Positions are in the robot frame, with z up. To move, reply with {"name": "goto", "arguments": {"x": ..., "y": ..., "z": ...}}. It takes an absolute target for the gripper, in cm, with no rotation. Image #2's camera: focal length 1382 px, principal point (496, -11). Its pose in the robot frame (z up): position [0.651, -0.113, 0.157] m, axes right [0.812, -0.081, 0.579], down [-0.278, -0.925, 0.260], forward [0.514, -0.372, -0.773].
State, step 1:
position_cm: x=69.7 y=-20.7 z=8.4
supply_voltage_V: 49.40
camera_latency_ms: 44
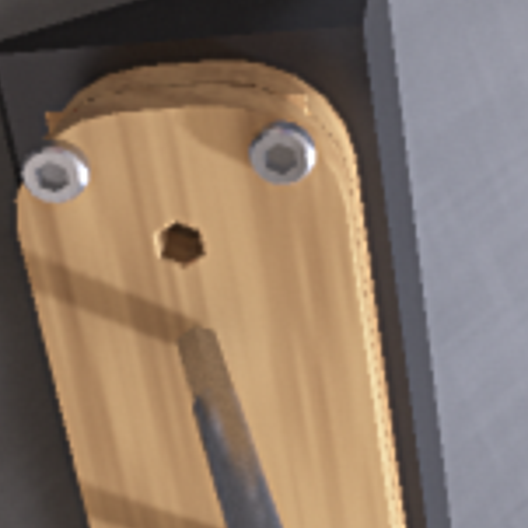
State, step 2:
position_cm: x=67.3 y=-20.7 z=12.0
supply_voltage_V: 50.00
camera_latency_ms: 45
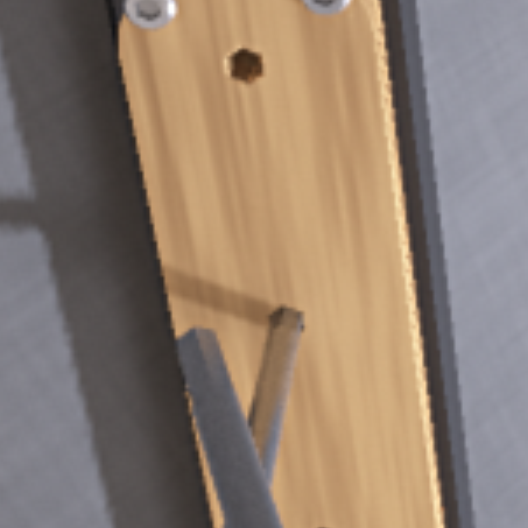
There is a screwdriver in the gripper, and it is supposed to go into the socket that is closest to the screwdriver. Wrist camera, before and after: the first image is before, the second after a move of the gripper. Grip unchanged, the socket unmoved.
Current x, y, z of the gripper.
x=67.3 y=-20.7 z=12.0

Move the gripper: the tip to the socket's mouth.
{"name": "goto", "arguments": {"x": 69.8, "y": -19.6, "z": 8.4}}

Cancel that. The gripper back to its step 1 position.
{"name": "goto", "arguments": {"x": 69.7, "y": -20.7, "z": 8.4}}

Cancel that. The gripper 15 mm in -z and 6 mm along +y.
{"name": "goto", "arguments": {"x": 67.3, "y": -20.1, "z": 10.5}}
